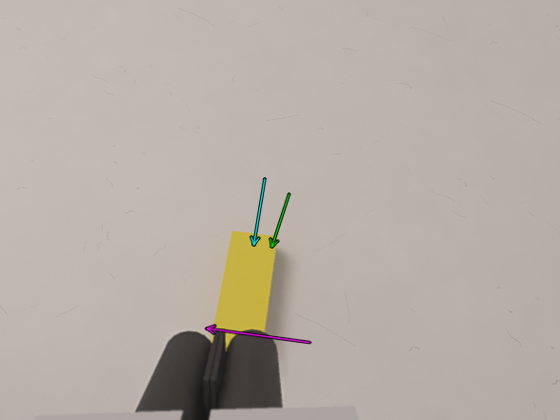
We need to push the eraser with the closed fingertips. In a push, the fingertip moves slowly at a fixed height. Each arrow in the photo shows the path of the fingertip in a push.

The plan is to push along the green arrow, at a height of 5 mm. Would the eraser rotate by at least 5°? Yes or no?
No
